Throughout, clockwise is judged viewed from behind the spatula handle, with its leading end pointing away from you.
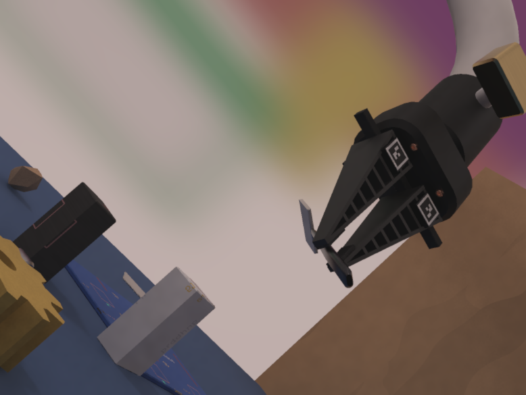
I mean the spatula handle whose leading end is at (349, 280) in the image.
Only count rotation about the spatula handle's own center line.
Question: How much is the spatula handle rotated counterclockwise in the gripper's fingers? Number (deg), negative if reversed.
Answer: 21

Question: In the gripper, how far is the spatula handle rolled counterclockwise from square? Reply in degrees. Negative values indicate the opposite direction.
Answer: 21
